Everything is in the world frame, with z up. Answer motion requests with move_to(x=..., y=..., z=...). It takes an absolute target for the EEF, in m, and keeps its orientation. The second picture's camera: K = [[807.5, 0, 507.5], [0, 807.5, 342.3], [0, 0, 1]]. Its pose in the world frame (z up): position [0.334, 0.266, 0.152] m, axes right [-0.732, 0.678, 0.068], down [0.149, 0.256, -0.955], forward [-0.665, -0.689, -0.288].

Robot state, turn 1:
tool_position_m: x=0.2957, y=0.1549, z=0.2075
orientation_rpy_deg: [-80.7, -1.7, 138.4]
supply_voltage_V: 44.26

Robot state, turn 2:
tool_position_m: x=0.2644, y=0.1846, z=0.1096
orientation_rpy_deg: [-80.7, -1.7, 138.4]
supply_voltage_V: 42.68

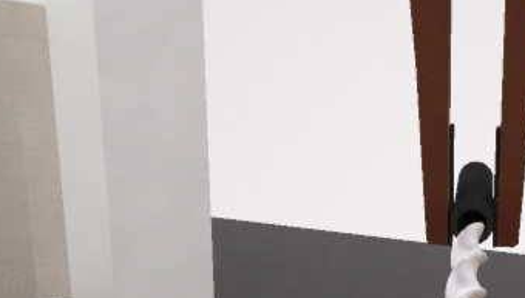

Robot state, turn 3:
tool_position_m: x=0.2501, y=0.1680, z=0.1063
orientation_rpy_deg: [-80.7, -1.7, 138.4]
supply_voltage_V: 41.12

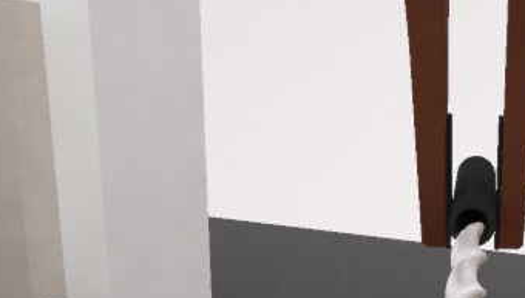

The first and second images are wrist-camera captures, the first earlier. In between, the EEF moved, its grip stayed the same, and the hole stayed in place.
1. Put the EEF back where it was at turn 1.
move_to(x=0.2957, y=0.1549, z=0.2075)

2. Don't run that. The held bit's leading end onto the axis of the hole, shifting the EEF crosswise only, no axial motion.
move_to(x=0.2501, y=0.1680, z=0.1062)
